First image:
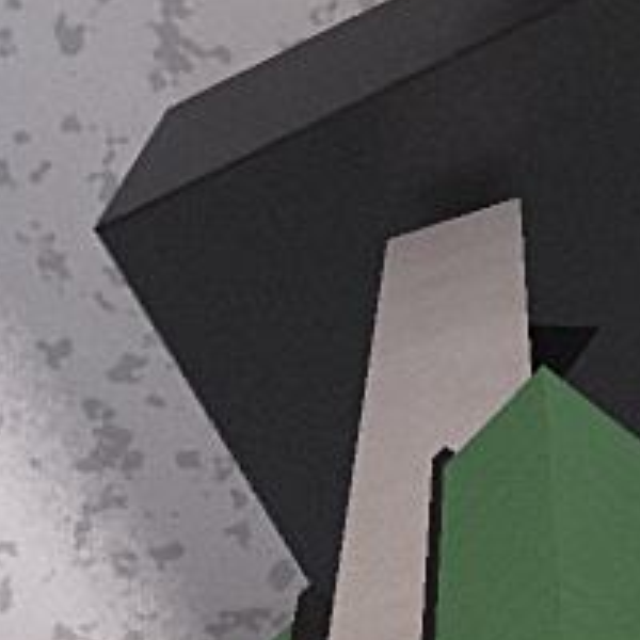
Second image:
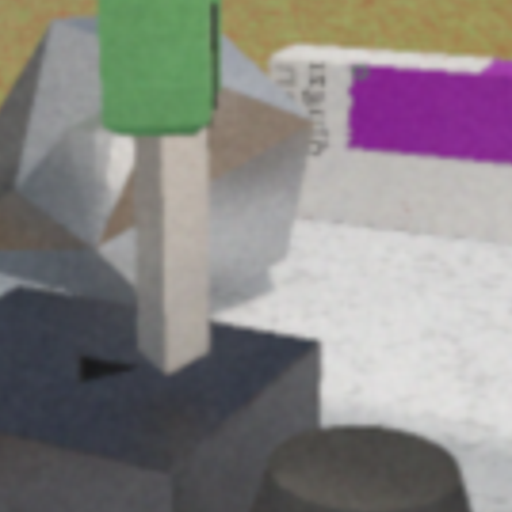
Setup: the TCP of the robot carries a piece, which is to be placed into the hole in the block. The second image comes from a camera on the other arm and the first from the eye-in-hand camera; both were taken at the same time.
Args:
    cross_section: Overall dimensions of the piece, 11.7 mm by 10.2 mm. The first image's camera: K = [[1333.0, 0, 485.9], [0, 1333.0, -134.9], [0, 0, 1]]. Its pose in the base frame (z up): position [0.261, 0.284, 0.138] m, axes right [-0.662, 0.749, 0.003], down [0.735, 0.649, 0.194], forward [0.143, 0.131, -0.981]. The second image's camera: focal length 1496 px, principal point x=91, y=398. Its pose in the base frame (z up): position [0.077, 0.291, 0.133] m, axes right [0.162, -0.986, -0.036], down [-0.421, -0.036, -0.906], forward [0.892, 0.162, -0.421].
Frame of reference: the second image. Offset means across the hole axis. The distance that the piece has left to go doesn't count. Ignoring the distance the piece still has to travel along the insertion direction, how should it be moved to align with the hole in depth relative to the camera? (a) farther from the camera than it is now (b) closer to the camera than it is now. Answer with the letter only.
a
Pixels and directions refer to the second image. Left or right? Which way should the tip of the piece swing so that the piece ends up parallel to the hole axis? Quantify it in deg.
0°
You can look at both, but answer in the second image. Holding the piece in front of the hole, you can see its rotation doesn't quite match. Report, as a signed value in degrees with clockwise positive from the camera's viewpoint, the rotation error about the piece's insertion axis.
-22 degrees
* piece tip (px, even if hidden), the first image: x=466, y=251
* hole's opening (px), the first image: x=529, y=362
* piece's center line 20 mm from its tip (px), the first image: x=463, y=388
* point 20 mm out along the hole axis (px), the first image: x=538, y=512
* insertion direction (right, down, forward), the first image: [0.00, -0.19, 0.98]
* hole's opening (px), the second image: x=100, y=367
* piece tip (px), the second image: x=170, y=360
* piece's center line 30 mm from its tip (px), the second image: x=168, y=186
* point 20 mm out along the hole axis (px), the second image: x=96, y=258
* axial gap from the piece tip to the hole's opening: 4.4 mm
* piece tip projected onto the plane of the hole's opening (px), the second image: x=171, y=384
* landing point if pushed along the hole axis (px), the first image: x=467, y=227
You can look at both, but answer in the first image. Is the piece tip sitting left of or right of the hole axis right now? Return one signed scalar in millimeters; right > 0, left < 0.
-5.2
